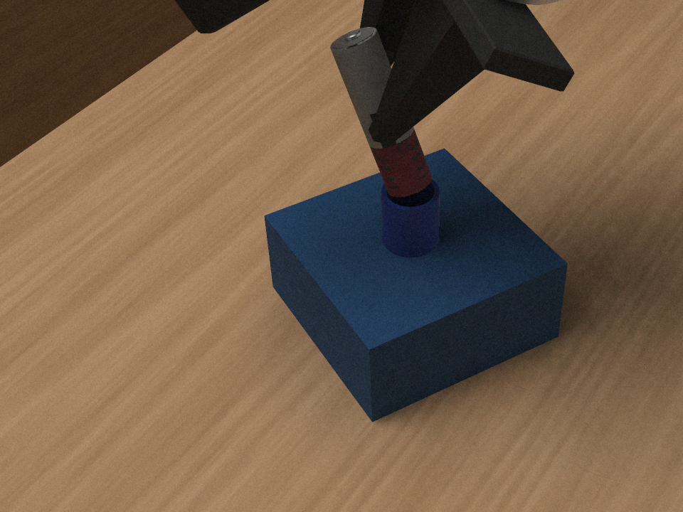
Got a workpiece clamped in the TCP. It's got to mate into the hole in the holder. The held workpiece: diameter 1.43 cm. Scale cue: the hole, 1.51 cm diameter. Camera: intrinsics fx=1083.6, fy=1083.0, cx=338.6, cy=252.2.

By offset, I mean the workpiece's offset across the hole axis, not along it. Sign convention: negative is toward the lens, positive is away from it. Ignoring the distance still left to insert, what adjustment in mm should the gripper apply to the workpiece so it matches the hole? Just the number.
1
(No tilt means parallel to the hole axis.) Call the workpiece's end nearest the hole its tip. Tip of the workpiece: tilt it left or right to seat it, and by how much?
Left by 19°
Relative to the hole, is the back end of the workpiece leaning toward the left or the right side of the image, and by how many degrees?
Toward the left side, 19 degrees
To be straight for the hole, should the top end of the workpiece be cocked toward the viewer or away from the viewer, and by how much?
Toward the viewer, 12°
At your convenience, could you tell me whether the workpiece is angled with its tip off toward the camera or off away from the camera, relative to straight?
Toward
